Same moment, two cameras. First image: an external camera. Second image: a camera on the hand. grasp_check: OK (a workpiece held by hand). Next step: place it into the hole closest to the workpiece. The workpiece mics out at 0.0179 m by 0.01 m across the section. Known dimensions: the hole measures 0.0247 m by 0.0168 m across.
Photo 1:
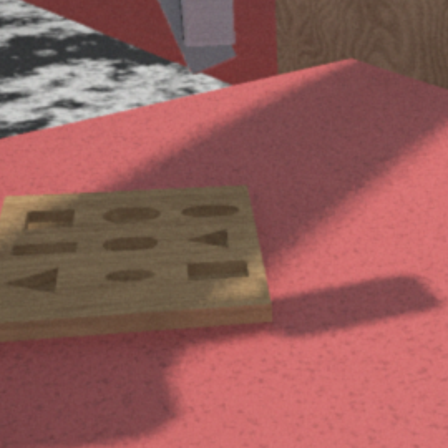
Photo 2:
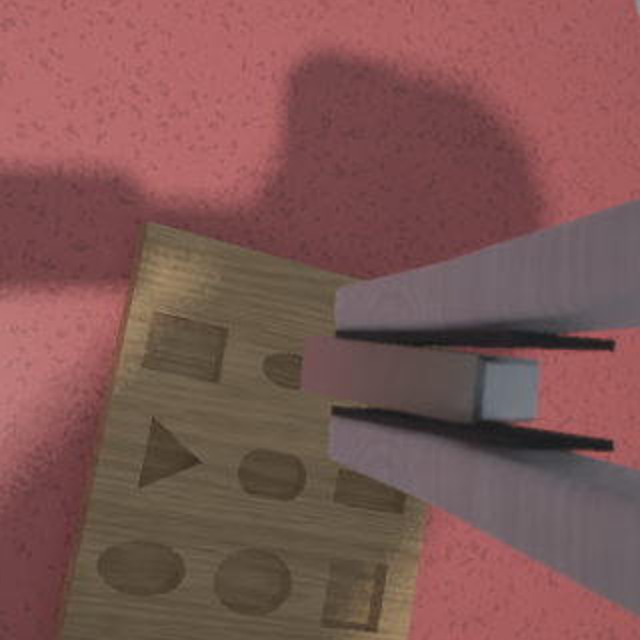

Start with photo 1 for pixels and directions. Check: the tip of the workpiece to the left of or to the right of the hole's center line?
right

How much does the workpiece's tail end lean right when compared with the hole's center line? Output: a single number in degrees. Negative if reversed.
-20

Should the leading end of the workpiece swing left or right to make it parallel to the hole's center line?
left

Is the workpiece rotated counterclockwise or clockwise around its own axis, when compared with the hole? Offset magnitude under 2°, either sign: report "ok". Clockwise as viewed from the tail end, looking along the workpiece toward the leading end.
counterclockwise

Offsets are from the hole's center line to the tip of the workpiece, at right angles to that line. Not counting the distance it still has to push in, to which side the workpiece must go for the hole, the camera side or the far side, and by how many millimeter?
To the camera side, 2 mm.

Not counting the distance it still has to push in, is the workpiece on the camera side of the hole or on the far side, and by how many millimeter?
On the far side, 2 mm.
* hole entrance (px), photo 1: (217, 270)
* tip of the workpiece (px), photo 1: (213, 64)
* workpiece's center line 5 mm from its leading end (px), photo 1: (207, 52)
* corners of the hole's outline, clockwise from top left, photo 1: (186, 263), (246, 259), (249, 276), (188, 280)
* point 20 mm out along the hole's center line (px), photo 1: (214, 226)
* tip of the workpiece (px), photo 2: (331, 363)
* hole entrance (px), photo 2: (186, 347)
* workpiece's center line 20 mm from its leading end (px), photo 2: (426, 378)
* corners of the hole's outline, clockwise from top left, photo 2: (153, 310), (229, 328), (218, 383), (141, 367)
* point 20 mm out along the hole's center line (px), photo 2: (212, 349)
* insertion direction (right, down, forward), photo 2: [-0.32, 0.06, 0.94]
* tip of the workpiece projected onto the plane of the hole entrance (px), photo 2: (173, 352)
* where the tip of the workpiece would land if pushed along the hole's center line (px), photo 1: (226, 267)
